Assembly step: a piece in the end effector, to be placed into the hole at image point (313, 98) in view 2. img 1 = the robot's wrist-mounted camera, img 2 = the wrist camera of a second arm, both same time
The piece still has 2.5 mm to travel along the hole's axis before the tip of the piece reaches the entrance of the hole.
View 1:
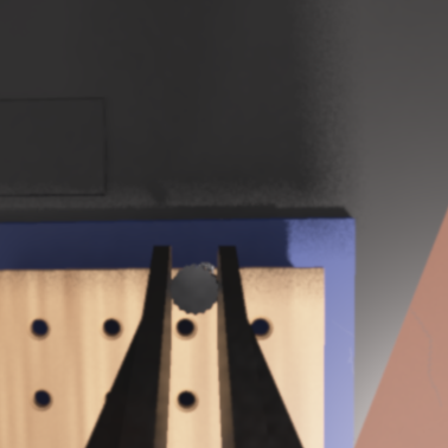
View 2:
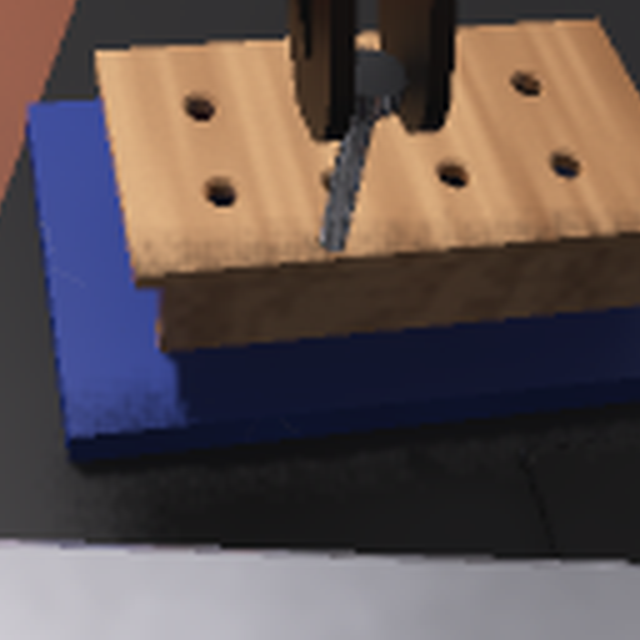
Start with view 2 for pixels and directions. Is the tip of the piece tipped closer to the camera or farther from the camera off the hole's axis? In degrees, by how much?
0°

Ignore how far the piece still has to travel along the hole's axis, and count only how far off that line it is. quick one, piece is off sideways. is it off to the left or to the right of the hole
to the right

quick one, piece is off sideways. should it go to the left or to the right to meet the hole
to the left

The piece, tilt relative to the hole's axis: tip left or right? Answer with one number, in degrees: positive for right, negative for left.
-3

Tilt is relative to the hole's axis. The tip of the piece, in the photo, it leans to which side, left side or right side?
left

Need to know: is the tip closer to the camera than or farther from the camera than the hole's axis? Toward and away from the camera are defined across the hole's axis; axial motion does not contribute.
closer

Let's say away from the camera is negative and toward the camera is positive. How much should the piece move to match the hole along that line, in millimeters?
-23 mm
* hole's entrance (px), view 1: (186, 400)
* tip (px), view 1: (205, 270)
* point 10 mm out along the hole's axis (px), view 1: (183, 418)
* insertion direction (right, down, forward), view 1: [0.11, -0.12, 0.99]
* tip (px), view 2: (332, 242)
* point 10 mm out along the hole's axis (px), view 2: (322, 30)
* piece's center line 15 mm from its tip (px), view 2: (356, 133)
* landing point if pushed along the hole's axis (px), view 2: (329, 259)
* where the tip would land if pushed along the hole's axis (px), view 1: (205, 268)

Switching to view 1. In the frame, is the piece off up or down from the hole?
up

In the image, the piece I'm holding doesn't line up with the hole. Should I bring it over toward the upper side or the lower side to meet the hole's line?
lower
